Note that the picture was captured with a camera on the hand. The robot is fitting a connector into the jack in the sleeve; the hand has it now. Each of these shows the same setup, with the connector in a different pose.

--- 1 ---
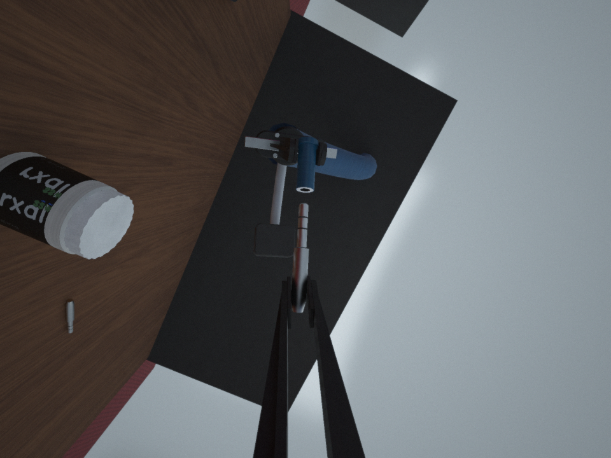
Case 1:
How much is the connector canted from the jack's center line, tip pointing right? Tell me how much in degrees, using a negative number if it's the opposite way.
0

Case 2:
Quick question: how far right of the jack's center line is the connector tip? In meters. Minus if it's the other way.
-0.0002

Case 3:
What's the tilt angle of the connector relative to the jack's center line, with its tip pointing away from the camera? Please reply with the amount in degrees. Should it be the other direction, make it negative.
-1
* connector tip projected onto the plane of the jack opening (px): (304, 189)

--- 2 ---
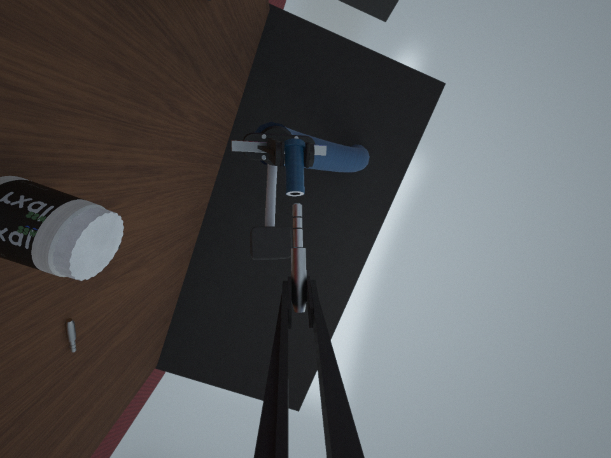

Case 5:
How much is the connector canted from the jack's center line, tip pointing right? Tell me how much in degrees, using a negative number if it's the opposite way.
0

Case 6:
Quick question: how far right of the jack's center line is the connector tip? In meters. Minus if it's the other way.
0.0011

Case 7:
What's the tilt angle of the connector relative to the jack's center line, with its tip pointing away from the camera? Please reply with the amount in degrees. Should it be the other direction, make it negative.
0
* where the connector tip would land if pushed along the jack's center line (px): (296, 195)

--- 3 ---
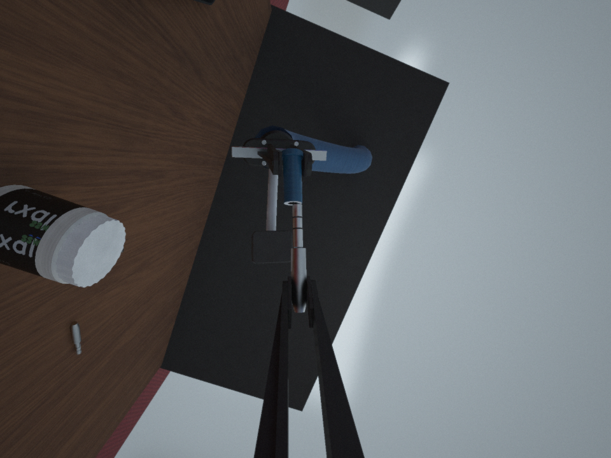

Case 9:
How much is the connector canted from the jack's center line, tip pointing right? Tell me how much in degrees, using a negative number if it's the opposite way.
0

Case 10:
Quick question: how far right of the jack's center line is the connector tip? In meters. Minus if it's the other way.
0.0027

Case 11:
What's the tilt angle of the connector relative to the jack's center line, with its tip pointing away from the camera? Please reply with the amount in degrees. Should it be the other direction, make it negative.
0
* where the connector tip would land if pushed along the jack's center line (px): (297, 203)

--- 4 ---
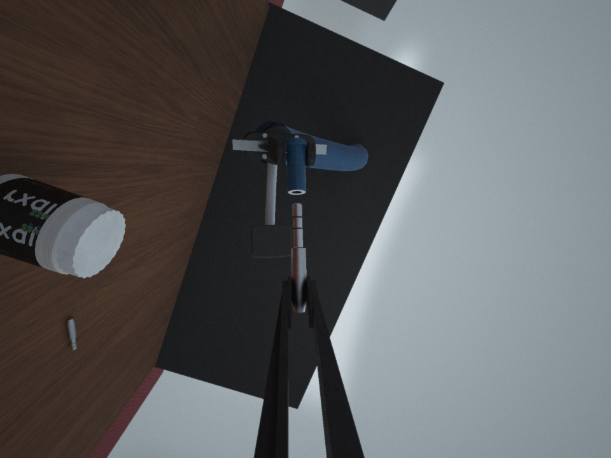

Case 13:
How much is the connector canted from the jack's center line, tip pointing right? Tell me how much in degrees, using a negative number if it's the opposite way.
0

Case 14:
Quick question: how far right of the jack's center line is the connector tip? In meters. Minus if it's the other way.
0.0000

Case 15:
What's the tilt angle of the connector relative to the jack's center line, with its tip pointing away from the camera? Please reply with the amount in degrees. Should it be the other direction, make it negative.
0
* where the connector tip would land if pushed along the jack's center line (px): (296, 192)

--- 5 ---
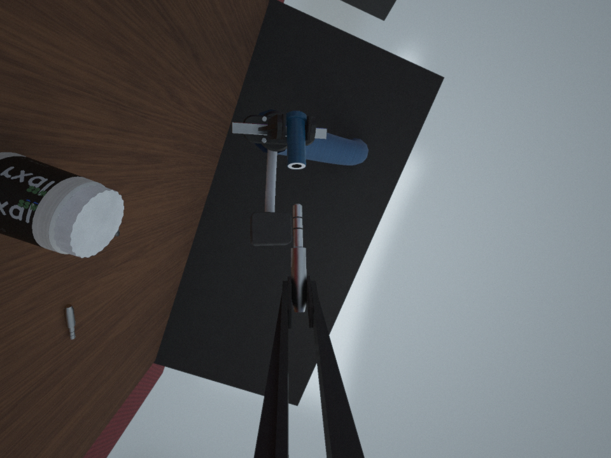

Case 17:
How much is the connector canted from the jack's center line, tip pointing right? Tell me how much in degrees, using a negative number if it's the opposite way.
0

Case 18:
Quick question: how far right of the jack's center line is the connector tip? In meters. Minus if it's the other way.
-0.0002

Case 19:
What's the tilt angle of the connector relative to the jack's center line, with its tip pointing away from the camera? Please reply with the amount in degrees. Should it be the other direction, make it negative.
3
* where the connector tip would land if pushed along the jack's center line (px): (296, 170)
